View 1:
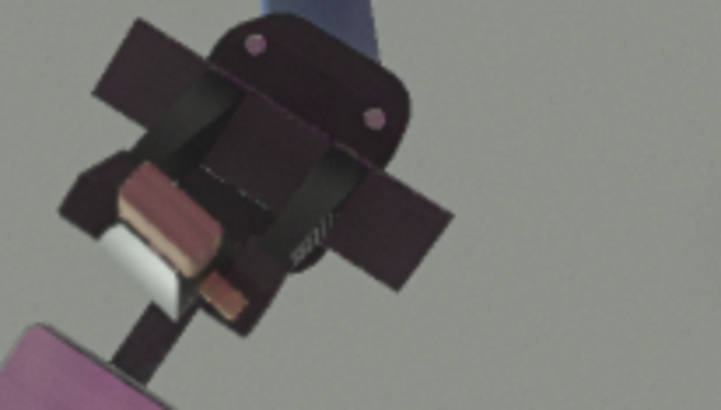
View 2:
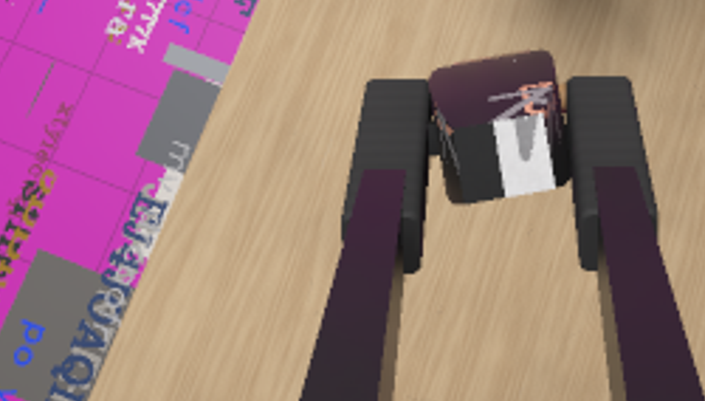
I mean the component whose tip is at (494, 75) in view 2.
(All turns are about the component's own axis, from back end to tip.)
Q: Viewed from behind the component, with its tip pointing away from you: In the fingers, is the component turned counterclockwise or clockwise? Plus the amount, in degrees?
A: Counterclockwise, 9°

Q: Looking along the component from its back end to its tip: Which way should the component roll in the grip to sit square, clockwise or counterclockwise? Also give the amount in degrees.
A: Clockwise, 9°

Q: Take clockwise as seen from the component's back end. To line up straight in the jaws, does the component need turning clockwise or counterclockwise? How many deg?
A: Clockwise, 9°

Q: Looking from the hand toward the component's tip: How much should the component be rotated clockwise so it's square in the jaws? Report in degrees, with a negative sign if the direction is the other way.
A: 9
